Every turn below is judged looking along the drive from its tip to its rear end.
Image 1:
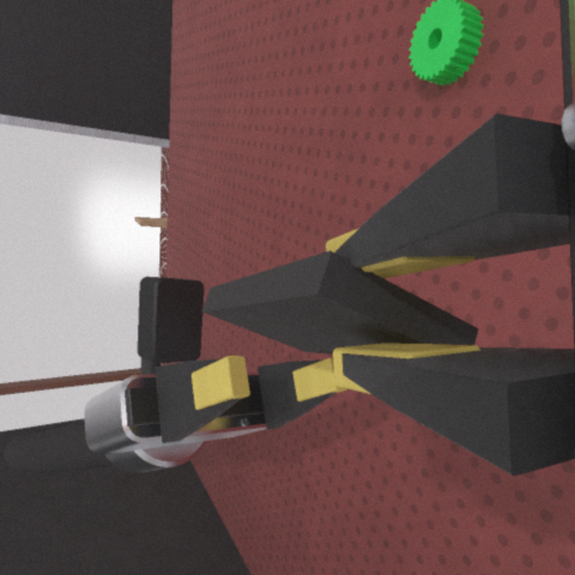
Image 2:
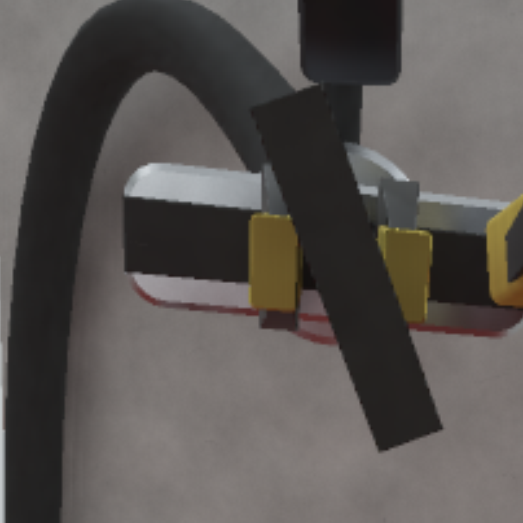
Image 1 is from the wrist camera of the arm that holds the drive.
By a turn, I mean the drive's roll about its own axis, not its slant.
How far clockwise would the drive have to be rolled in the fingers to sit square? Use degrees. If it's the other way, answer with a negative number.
+24
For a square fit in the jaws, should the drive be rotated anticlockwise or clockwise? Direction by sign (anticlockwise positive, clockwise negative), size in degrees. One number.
-24
